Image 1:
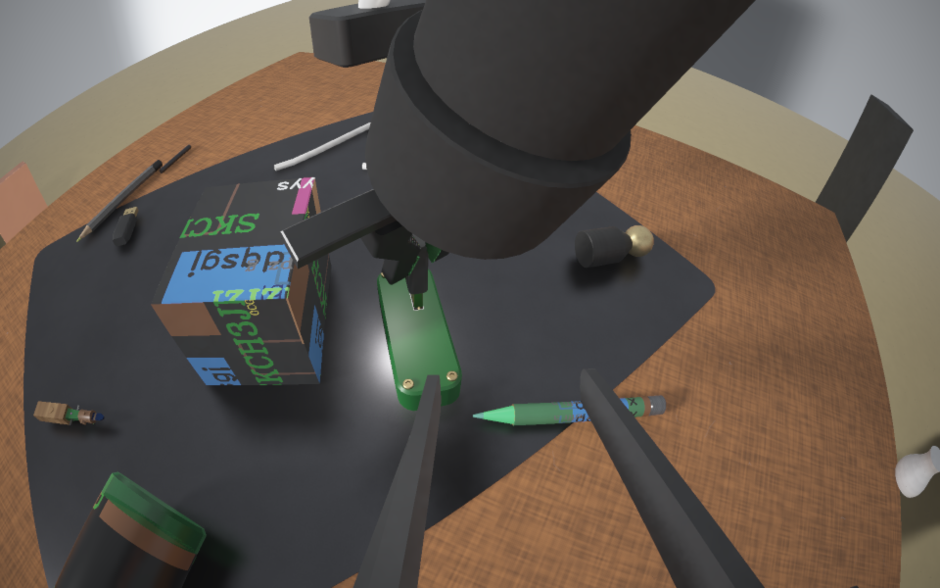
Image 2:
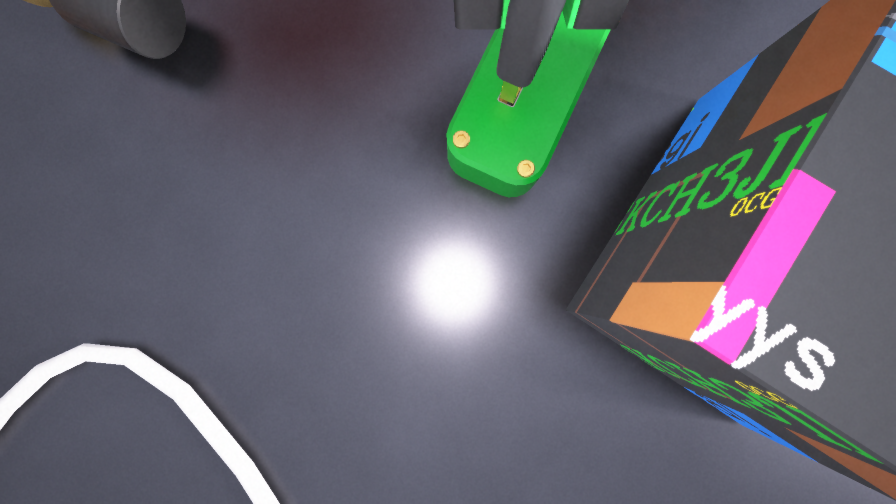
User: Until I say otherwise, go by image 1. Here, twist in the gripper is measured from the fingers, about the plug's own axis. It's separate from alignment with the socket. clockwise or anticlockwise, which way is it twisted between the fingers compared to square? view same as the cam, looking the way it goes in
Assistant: clockwise

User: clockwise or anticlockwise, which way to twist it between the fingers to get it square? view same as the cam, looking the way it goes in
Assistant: anticlockwise
